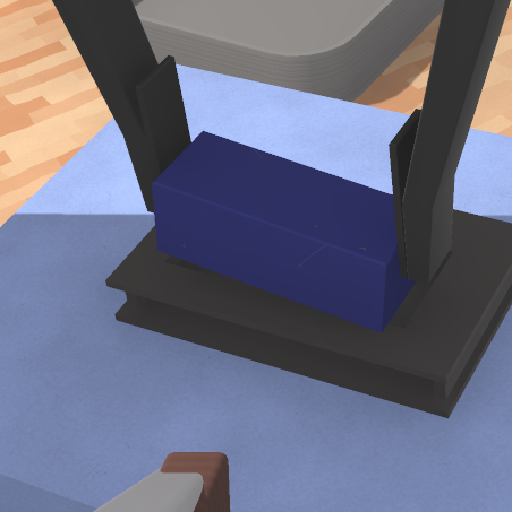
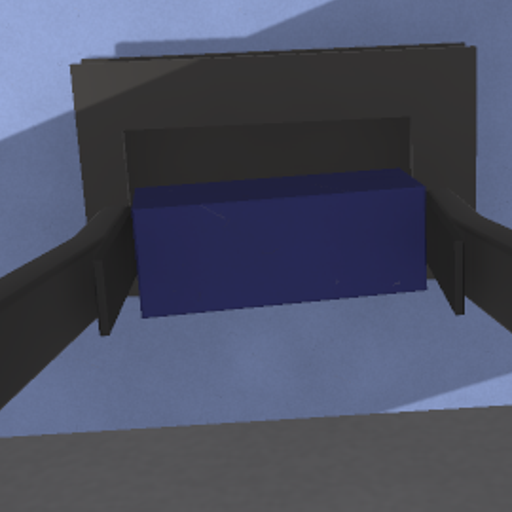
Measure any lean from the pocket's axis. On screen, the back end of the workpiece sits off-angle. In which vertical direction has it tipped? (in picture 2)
Up
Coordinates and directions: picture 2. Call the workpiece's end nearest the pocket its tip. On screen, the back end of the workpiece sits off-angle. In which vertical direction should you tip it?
Down
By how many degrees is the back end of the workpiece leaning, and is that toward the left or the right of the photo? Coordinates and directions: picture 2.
7°, toward the right.
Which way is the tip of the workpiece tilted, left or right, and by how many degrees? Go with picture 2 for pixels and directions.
Left, 7 degrees
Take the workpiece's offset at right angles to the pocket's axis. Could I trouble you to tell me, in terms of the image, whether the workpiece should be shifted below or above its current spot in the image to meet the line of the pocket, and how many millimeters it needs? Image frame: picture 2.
Above, 8.4 mm
